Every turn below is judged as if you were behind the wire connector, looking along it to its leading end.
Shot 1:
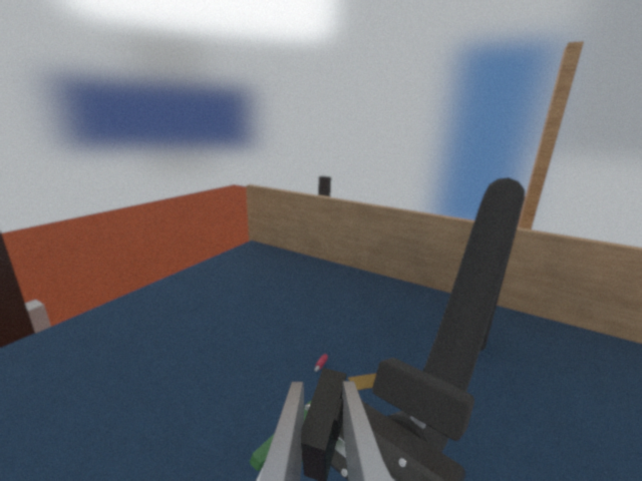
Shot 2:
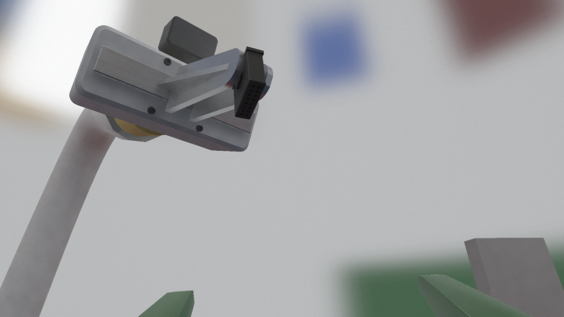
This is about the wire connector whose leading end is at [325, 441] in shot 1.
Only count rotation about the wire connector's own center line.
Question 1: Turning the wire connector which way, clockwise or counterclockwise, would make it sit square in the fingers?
counterclockwise
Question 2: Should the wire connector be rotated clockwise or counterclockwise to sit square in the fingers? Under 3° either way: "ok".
counterclockwise
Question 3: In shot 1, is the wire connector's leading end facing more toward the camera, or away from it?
away
